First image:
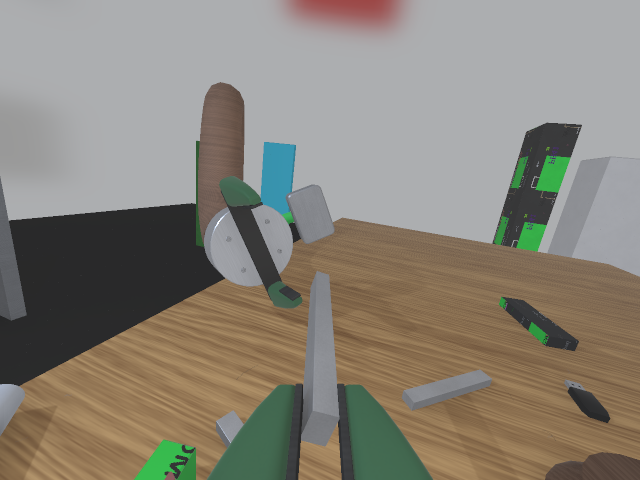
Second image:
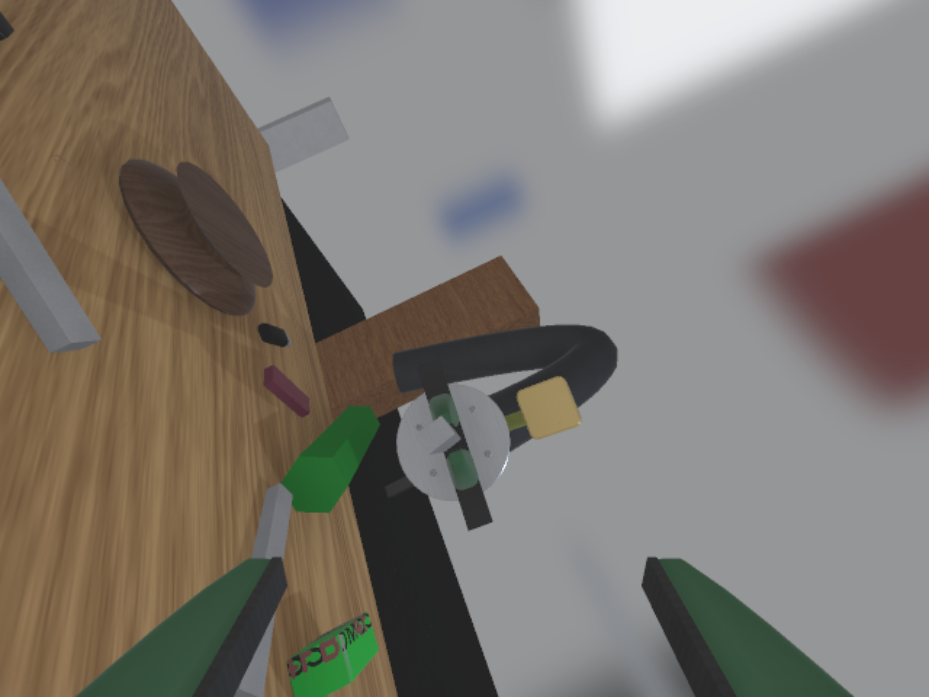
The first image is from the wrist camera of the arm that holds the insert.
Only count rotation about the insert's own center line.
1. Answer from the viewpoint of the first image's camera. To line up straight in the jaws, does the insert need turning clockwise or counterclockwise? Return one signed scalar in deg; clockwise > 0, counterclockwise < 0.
-19
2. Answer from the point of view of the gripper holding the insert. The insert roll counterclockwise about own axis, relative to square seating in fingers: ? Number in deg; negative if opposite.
-19
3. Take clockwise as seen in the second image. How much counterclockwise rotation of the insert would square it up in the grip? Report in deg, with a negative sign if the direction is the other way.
-19
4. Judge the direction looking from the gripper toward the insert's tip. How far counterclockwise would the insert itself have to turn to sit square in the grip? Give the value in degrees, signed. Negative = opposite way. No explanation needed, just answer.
19
